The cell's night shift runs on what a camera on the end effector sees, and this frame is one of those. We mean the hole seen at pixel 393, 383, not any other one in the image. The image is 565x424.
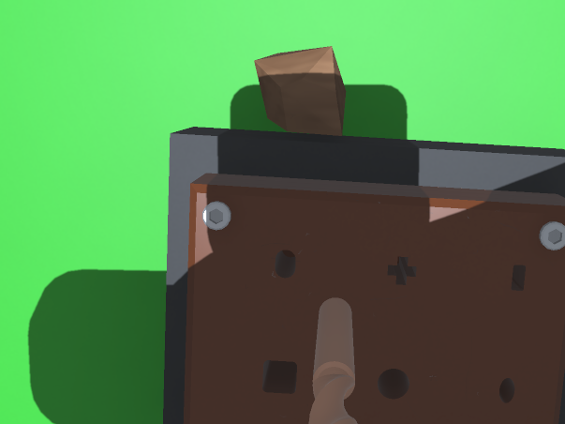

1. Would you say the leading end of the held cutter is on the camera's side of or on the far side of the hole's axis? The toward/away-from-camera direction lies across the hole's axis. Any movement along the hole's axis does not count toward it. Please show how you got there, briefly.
Leading end at (335, 312), hole at (393, 383)
Gap along the axis ≈ 14.4 mm
Pushed straight in, it lands at (335, 293)
Its miss has a component of 95.9 px towards the camera
Scale that way ≈ 4.98 px/mm
Offset = 95.9 / 4.98 = 19.3 mm
=> Camera's side

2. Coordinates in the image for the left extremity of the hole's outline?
(377, 385)

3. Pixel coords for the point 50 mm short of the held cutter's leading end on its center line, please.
(333, 422)

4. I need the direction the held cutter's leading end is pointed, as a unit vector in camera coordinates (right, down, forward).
[0.01, -0.19, 0.98]

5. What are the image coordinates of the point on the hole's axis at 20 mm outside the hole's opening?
(400, 423)
